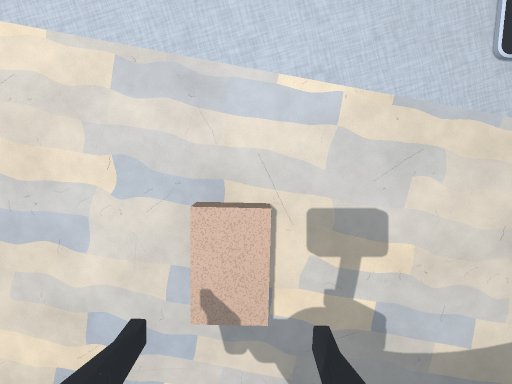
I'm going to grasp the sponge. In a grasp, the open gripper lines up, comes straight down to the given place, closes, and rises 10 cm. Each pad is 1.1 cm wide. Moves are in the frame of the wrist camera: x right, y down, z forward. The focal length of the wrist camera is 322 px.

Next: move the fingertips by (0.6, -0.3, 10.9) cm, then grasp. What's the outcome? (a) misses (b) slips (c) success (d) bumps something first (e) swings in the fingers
d
